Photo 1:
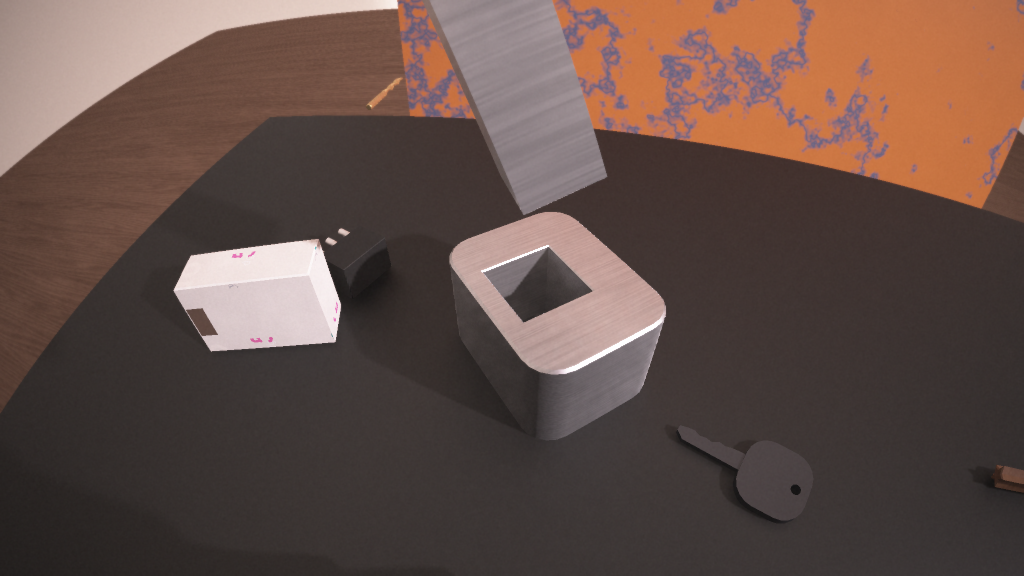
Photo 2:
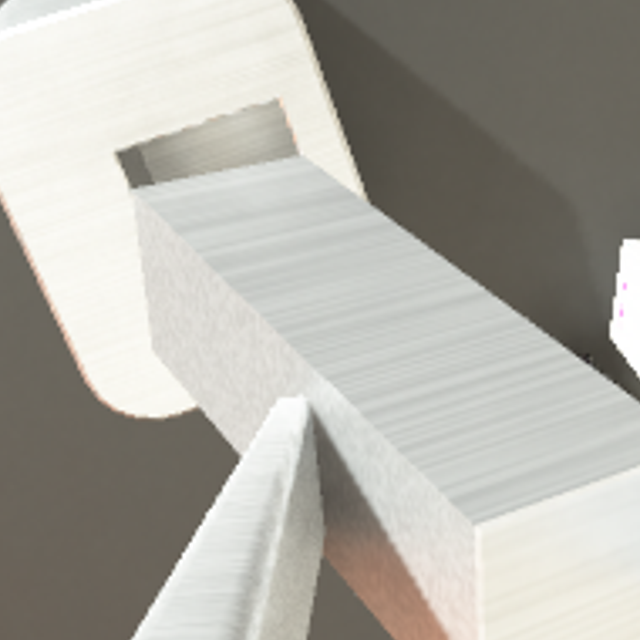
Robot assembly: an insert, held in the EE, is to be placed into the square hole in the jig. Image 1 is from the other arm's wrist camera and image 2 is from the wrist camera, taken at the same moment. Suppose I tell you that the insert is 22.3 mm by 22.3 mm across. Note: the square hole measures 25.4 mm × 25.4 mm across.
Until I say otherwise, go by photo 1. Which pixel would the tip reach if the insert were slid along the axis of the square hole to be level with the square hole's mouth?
(545, 291)

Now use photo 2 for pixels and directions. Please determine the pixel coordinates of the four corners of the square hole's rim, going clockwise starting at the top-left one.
(115, 153), (278, 98), (334, 246), (178, 301)

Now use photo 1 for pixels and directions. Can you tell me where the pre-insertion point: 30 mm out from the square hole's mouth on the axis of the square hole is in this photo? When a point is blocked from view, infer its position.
(539, 201)

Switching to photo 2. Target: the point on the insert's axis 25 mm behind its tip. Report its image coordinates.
(306, 325)

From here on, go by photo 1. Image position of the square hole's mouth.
(537, 280)

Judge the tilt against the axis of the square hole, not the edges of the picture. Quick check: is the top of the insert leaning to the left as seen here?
Yes.

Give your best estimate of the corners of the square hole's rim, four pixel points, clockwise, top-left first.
(482, 271), (548, 245), (593, 290), (523, 321)

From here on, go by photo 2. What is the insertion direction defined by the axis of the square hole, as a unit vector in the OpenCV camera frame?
[-0.29, -0.32, 0.90]

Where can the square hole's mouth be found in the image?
(228, 201)

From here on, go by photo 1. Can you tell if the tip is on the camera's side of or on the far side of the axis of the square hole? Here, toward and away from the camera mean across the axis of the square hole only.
camera's side

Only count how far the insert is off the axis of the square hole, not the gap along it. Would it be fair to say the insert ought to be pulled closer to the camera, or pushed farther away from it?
pushed

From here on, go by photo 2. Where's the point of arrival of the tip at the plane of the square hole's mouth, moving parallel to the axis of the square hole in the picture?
(216, 167)

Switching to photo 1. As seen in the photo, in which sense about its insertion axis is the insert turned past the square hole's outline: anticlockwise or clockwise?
clockwise

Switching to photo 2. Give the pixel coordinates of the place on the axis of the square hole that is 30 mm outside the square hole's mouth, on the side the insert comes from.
(236, 263)

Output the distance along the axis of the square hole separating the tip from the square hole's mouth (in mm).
41

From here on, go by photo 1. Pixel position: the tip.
(551, 177)

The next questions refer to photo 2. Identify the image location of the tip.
(227, 251)

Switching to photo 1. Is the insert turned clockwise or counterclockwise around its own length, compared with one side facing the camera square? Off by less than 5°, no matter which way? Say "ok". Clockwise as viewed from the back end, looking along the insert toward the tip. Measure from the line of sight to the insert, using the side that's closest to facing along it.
counterclockwise

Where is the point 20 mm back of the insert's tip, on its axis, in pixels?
(526, 109)

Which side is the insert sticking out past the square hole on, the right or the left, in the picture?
right

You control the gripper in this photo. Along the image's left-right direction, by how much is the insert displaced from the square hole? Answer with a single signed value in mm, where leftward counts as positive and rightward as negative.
-3 mm

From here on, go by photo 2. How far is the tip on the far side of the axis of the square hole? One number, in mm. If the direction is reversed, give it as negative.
-6

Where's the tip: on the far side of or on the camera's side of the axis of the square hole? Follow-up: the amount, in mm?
6 mm to the camera's side
